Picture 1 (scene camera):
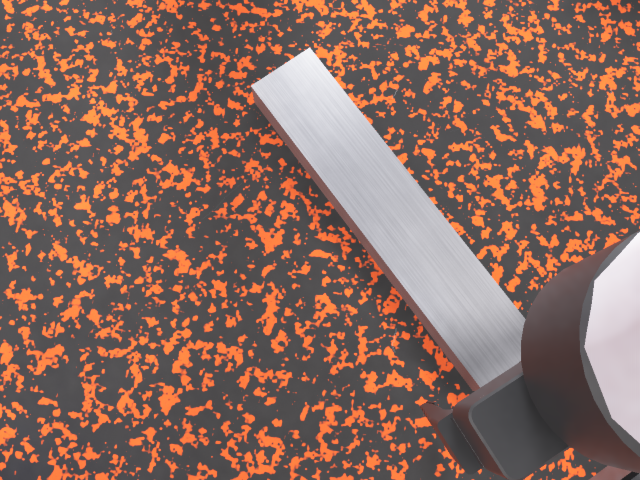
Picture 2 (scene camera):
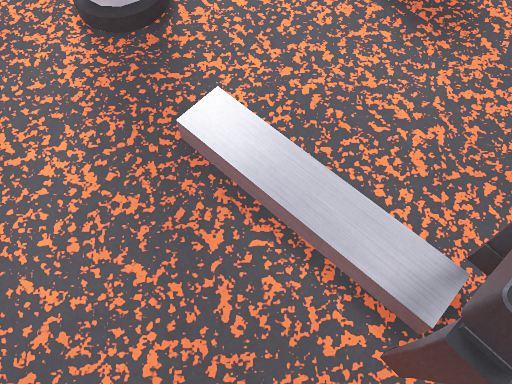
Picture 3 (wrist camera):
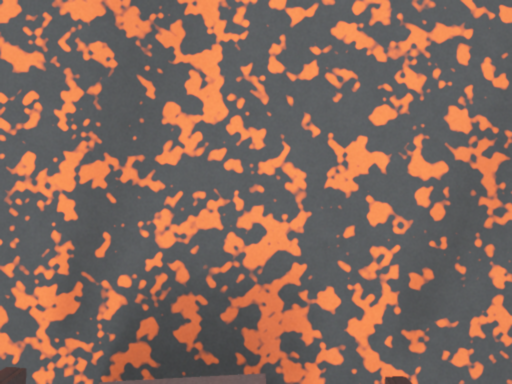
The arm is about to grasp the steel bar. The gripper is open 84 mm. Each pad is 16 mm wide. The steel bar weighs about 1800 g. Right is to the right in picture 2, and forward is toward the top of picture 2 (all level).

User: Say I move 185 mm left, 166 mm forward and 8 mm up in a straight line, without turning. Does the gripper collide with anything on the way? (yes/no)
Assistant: no
